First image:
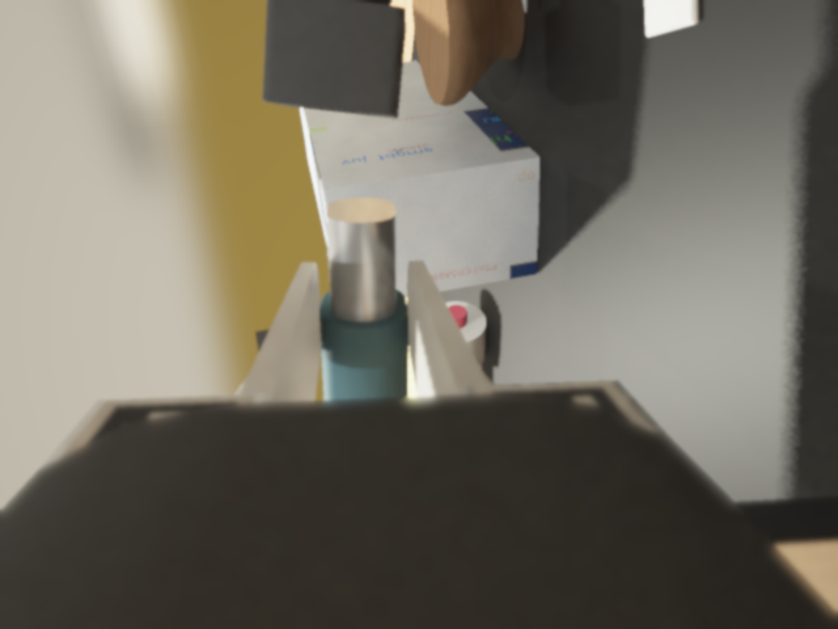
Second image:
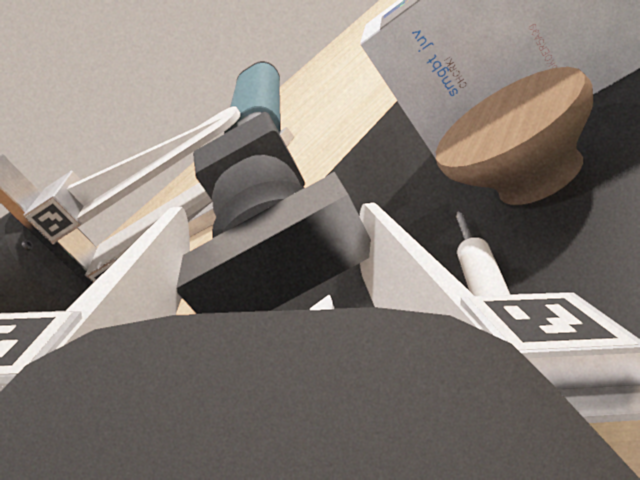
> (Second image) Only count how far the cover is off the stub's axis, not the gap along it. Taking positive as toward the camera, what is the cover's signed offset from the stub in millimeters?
+4.6 mm
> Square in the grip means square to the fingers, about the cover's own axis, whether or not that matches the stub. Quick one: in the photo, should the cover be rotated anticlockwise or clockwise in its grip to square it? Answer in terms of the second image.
It should be rotated clockwise in its grip.
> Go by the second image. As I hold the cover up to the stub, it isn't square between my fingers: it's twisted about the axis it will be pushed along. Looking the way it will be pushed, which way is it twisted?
Counterclockwise
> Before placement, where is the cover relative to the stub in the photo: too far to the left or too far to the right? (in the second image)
It's too far to the left.
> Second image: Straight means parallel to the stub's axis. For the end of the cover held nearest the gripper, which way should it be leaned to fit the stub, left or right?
left
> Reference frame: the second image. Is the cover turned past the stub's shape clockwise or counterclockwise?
clockwise
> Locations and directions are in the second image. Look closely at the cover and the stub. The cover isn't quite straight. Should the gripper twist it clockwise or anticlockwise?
anticlockwise
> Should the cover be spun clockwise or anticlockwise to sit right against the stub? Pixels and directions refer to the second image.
anticlockwise
